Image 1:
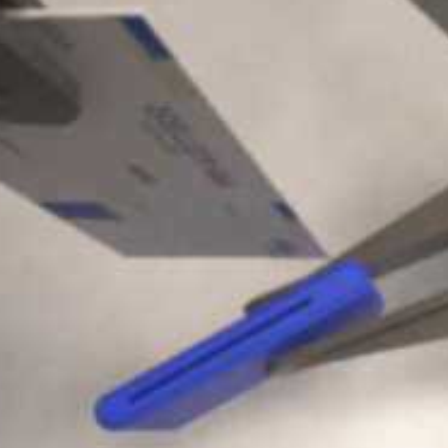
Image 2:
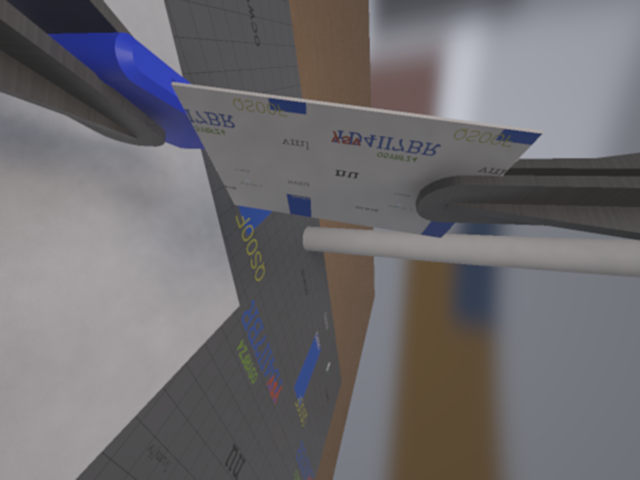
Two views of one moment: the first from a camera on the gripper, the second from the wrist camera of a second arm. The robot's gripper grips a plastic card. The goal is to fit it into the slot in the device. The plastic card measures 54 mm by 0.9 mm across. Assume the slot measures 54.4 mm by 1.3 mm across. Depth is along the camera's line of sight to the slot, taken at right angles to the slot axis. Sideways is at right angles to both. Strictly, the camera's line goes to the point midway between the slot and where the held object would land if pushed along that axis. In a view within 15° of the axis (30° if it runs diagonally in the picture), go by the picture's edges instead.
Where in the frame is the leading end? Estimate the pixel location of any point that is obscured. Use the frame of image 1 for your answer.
(226, 256)

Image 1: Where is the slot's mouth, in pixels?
(218, 350)

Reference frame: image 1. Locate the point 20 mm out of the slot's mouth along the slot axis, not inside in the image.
(185, 340)

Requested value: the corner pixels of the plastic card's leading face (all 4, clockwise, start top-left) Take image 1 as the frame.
(129, 254), (325, 255), (325, 259), (129, 257)

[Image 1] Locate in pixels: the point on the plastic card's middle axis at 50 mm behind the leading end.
(107, 158)

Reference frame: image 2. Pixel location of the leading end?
(211, 160)

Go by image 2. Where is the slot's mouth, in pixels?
(219, 117)

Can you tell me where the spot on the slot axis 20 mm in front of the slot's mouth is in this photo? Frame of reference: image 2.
(270, 117)

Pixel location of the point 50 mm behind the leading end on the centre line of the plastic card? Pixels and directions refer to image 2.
(361, 182)

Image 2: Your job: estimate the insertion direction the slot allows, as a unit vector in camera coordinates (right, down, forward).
[-0.99, -0.06, 0.10]

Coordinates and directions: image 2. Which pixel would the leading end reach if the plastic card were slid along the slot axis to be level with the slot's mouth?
(197, 159)

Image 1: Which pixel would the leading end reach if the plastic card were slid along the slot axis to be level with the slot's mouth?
(233, 261)

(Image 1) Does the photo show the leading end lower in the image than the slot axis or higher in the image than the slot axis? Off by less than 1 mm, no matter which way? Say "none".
Higher

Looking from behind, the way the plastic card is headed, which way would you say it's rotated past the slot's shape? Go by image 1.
Clockwise.

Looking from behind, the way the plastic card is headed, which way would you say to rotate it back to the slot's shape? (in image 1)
Counterclockwise.

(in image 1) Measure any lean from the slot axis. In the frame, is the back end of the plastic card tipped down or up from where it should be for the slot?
up

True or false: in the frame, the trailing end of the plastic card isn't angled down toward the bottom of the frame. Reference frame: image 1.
True

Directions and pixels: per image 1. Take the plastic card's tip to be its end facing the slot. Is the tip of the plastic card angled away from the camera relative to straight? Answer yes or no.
no

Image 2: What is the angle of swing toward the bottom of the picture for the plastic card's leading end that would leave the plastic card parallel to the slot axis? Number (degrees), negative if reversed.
6

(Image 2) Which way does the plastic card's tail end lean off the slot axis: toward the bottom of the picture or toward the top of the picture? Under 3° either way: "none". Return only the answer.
Down
